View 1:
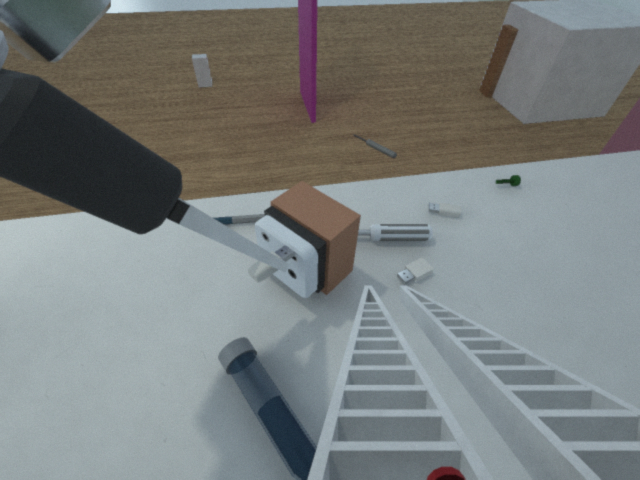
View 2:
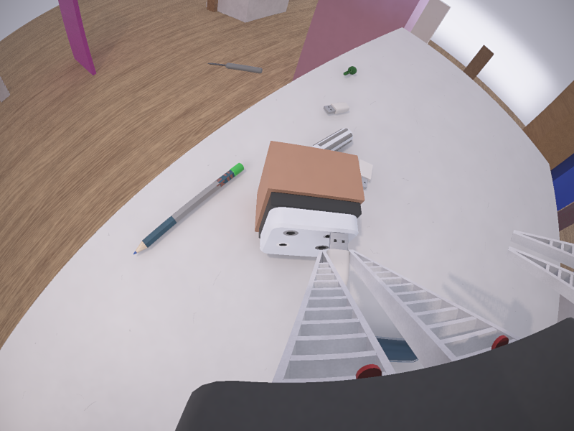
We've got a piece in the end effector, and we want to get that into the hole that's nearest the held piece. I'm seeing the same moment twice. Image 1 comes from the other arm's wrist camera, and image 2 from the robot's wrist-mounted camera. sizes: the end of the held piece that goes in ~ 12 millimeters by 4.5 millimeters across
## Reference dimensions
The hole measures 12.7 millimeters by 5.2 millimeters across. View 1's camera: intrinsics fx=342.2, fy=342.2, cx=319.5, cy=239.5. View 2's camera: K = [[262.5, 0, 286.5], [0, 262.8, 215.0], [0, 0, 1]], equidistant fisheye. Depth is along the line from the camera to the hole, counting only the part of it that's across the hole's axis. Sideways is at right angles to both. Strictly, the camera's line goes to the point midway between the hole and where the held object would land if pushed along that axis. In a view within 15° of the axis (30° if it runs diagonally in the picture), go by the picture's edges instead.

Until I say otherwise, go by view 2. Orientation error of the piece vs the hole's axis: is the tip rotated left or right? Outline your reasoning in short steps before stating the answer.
Tip at (339, 233)
20 mm back along its center line: (337, 263)
If it were straight, that would be at (341, 263)
The difference has a component of 3.6 px left
At about 1.57 px/mm, that's 3.6 / 1.57 = 2.3 mm
Its back end leans asin(2.3 / 20) = 7° that way, so its tip points right
Final answer: Right
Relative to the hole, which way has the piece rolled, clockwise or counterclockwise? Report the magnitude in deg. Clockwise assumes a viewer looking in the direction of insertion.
13° counterclockwise
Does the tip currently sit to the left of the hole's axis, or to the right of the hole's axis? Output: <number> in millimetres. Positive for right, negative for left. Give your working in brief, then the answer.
Tip at (339, 233), hole at (333, 236)
Gap along the axis ≈ 0.9 mm
Pushed straight in, it lands at (339, 232)
Its miss has a component of 5.3 px right
Scale that way ≈ 1.48 px/mm
Offset = 5.3 / 1.48 = 3.6 mm
Final answer: 3.6
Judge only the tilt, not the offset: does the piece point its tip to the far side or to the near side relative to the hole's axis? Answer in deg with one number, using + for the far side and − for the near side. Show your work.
If it were straight, the piece would be seen about 69° from end-on
It's seen about 70° from end-on
Its back end leans 70 - 69 = 1° to the far side, so its tip points to the near side
Final answer: -1
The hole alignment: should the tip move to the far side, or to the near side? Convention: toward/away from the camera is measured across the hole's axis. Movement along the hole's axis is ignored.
Far side
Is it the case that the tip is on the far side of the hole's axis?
No
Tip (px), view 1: (290, 250)
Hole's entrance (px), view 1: (290, 255)
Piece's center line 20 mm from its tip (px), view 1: (269, 264)
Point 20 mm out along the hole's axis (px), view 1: (272, 270)
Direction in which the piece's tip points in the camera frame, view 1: [0.74, -0.53, 0.42]
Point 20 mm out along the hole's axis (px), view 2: (335, 265)
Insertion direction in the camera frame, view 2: [0.01, -0.90, 0.43]
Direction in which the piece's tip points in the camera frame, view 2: [0.12, -0.91, 0.39]
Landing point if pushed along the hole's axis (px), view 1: (290, 249)
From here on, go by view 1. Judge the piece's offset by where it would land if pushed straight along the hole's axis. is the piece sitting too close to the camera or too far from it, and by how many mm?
too close to the camera, 6.9 mm
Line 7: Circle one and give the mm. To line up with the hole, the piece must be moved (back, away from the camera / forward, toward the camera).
Back, away from the camera, 6.9 mm
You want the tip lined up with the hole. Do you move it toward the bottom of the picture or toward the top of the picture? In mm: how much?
3.8 mm down
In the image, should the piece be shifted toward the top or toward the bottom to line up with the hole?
Toward the bottom
